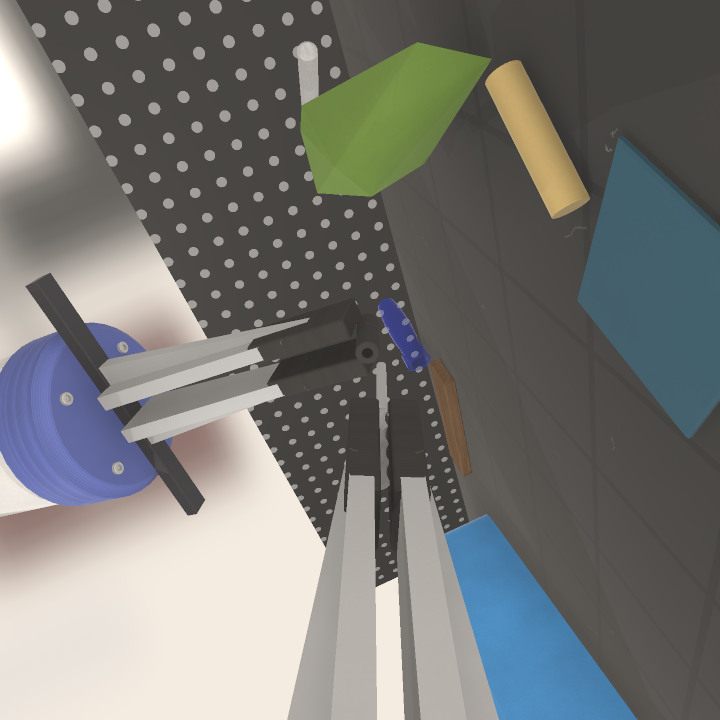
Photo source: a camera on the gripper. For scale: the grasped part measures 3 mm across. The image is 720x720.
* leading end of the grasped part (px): (381, 365)
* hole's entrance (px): (367, 353)
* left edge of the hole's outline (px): (362, 353)
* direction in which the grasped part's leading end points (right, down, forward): [0.02, -0.48, 0.87]

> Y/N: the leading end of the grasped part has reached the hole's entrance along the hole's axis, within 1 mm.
no
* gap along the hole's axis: 2.9 mm
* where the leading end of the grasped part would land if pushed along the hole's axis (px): (381, 361)
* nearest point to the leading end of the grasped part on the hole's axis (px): (367, 357)

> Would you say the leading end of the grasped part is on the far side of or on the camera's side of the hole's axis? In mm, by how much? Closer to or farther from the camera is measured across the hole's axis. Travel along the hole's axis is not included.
2.8 mm to the far side

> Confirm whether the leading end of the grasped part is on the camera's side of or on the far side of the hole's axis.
far side

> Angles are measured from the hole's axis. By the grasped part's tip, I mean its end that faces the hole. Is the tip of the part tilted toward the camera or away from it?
toward
